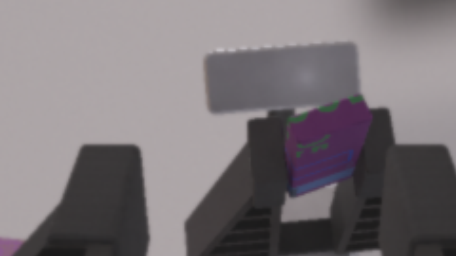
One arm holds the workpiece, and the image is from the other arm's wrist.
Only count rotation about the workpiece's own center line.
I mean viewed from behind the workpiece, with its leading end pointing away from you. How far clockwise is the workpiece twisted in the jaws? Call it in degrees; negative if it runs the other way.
15
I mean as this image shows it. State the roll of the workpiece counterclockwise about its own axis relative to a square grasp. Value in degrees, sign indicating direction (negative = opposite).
15
